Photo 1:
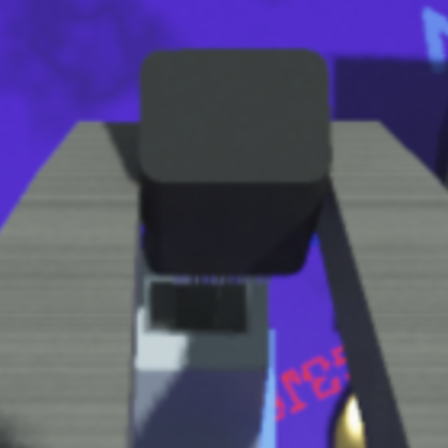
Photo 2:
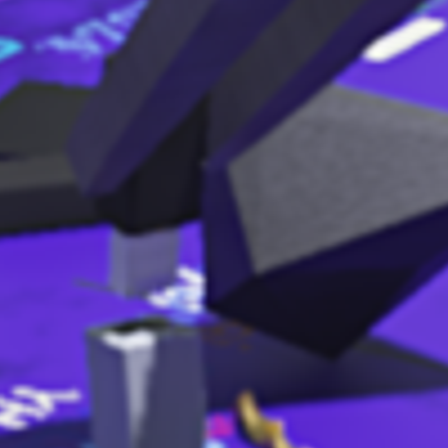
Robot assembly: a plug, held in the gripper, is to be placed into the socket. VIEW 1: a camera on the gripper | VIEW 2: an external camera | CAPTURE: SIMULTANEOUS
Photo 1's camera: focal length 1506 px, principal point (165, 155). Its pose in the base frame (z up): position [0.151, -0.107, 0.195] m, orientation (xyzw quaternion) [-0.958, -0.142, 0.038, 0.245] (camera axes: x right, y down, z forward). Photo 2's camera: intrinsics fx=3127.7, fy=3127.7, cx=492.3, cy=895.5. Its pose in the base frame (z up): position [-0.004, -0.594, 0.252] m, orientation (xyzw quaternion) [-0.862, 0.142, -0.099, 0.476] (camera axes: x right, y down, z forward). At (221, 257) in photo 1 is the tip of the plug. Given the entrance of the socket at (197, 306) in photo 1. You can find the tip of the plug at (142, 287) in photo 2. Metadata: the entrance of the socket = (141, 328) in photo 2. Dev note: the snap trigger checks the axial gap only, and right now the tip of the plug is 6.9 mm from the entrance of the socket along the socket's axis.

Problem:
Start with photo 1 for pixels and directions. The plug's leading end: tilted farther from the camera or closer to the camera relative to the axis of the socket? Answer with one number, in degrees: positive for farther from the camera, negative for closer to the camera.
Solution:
16

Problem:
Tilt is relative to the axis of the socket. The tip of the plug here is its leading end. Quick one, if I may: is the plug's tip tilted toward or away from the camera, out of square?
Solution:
Away

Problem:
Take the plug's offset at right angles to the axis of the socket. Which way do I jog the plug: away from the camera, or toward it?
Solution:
toward

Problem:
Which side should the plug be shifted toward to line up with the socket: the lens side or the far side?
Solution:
the lens side
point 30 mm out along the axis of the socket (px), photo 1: (202, 163)
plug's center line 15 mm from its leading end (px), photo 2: (147, 217)
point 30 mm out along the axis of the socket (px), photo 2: (127, 172)
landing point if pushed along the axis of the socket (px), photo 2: (145, 322)
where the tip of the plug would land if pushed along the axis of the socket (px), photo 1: (219, 287)
